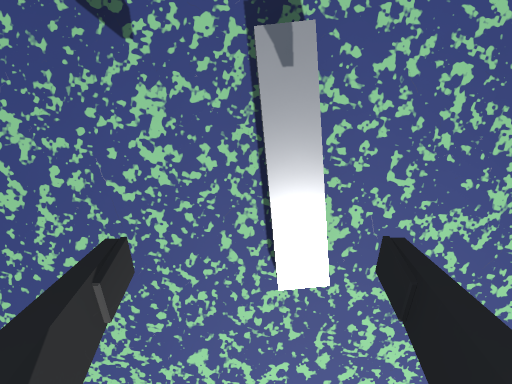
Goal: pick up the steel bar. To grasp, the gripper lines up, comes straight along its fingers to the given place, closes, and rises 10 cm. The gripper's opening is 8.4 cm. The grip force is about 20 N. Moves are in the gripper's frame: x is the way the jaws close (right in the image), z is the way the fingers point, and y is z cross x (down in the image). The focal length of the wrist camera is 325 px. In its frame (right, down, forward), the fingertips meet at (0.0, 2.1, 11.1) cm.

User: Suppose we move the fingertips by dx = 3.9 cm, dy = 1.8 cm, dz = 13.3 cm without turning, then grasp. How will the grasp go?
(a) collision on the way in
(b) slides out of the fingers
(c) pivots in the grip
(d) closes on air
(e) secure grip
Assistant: e

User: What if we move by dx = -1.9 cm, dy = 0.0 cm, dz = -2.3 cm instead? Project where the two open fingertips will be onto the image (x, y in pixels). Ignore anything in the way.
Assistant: (36, 306) and (337, 305)
